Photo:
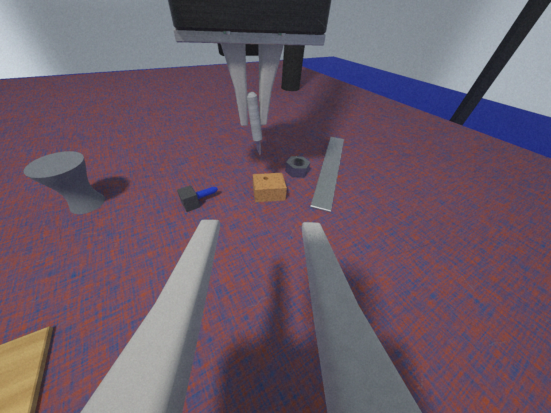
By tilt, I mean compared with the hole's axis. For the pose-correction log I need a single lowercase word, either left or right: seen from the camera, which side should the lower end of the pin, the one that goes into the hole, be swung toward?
left

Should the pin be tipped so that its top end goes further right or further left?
right

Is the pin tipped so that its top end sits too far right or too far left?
left

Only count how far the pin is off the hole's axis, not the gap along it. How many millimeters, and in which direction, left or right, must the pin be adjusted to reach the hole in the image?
6.3 mm, right

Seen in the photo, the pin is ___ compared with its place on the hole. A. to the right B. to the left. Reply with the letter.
B
